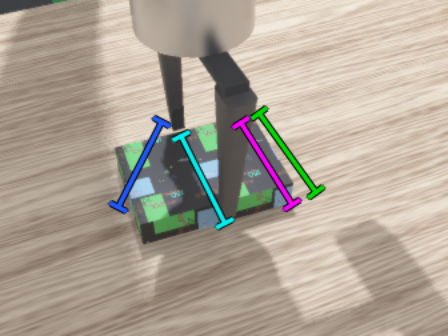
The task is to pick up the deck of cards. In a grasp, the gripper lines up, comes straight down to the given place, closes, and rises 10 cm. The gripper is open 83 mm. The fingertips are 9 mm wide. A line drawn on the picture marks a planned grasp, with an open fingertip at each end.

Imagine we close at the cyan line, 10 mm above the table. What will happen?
It's held firmly, and lifts cleanly.
